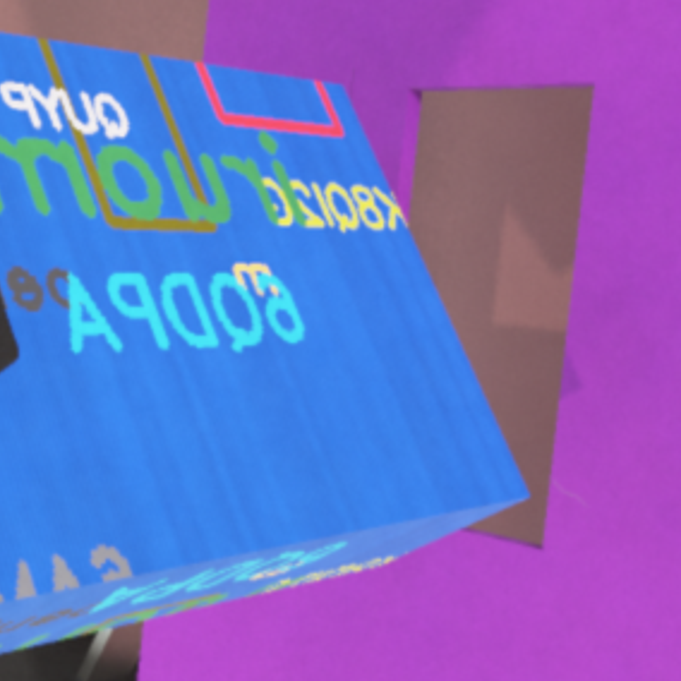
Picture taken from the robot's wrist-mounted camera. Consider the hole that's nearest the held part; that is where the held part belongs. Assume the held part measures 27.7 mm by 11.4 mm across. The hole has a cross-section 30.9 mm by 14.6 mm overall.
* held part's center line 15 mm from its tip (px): (208, 327)
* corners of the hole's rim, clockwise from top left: (408, 87), (594, 82), (542, 550), (363, 506)
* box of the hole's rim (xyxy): [363, 82, 594, 550]
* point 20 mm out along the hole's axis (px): (284, 288)
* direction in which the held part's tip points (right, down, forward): [0.74, -0.01, 0.68]
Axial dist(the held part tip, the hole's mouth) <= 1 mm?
no
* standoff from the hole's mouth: 13.3 mm
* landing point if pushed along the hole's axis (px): (487, 332)
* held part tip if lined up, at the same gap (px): (353, 295)
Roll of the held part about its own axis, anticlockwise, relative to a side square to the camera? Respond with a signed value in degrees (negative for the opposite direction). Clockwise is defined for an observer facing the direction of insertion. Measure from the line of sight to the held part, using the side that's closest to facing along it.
25
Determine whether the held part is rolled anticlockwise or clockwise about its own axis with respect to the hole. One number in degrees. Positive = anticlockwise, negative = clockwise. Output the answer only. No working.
32
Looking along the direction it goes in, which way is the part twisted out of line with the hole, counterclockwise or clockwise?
It's twisted 32° counterclockwise out of line.
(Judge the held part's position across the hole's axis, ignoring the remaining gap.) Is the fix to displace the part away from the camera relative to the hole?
Yes
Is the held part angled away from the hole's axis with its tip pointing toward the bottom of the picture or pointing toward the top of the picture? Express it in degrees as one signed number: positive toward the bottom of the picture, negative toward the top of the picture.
-4
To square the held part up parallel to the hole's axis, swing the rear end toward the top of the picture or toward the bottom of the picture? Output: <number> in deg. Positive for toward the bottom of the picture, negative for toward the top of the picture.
-4
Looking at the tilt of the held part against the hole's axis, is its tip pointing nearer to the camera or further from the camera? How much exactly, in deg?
further, 1°
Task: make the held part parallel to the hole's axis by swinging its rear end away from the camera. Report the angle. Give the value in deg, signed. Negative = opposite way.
1
